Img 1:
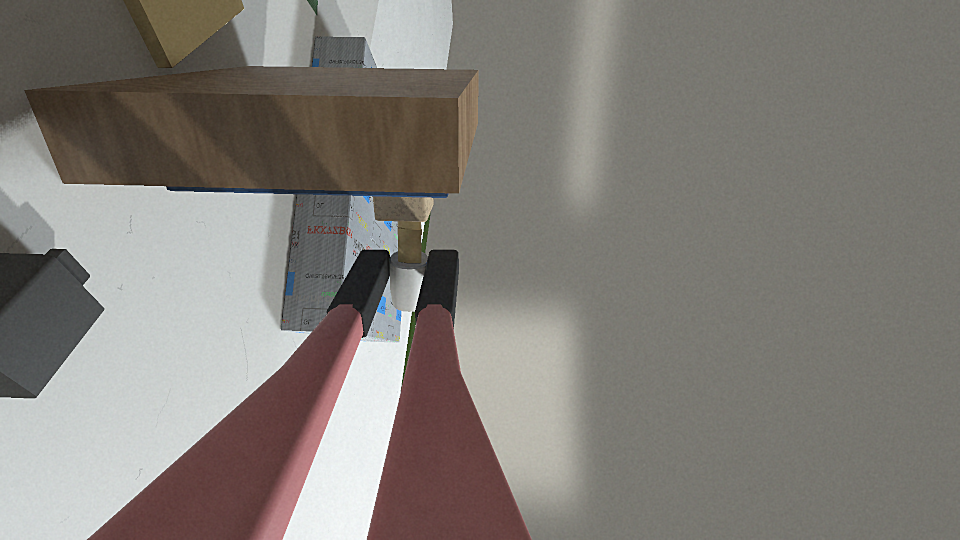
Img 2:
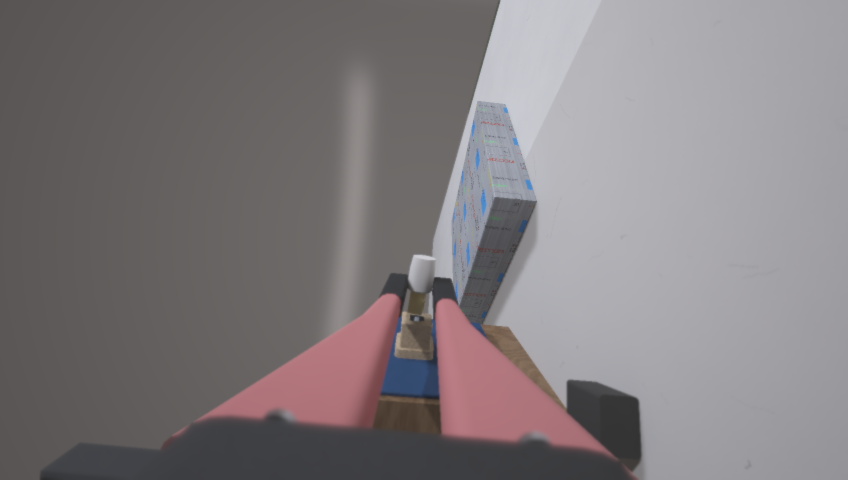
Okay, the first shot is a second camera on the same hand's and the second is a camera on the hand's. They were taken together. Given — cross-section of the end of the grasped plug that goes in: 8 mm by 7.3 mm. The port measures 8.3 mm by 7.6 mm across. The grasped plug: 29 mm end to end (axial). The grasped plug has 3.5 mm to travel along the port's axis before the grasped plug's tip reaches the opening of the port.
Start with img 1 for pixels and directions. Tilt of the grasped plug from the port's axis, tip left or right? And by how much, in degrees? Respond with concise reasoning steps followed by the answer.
Tip at [409, 223]
20 mm back along its center line: [409, 279]
If it were straight, that would be at [412, 280]
The difference has a component of 3.5 px left
At about 3.03 px/mm, that's 3.5 / 3.03 = 1.2 mm
Its rear end leans asin(1.2 / 20) = 3° that way, so its tip points right
Final answer: 3° right

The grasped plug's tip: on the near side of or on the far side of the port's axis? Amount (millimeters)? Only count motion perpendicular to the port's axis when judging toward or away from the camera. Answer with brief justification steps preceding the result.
Img 1: tip at [409, 223], port at [405, 212]
Img 2: tip at [415, 312], port at [417, 318]
Let g be the gap along the axis, d the offset away from img 1's camera, and s the offset to the right in img 1
s ≈ 1.0 mm
In img 1 it looks 3.6 mm out along the axis: 0.94 g - 0.34 d = 3.6
In img 2 it looks 3.0 mm out along the axis: 0.93 g + 0.36 d + 0.06 s = 3.0
Solving: g = 3.5 mm, d = -0.9 mm
Final answer: 0.9 mm to the near side

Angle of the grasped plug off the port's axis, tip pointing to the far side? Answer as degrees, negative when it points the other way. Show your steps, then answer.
Tip at [409, 223]
20 mm back along its center line: [409, 279]
If it were straight, that would be at [412, 280]
The difference has a component of 1.0 px to the far side
At about 1.41 px/mm, that's 1.0 / 1.41 = 0.7 mm
Its rear end leans asin(0.7 / 20) = 2° that way, so its tip points to the near side
Final answer: -2

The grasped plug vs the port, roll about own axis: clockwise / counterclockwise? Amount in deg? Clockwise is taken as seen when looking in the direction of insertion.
11° clockwise
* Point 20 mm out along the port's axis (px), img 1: [409, 269]
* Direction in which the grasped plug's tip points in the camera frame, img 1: [0.08, -0.88, -0.48]
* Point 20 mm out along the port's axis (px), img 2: [420, 281]
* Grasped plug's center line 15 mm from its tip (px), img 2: [420, 284]
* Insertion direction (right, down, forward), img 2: [-0.10, 0.99, 0.14]
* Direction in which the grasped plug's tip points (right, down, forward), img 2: [-0.16, 0.98, 0.11]
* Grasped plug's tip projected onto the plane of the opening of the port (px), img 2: [414, 318]
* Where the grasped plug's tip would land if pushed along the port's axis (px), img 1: [408, 213]

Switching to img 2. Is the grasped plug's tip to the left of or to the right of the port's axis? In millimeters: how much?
1.1 mm left

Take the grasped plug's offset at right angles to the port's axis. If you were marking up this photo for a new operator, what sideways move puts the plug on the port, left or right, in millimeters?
Right, 1.1 mm
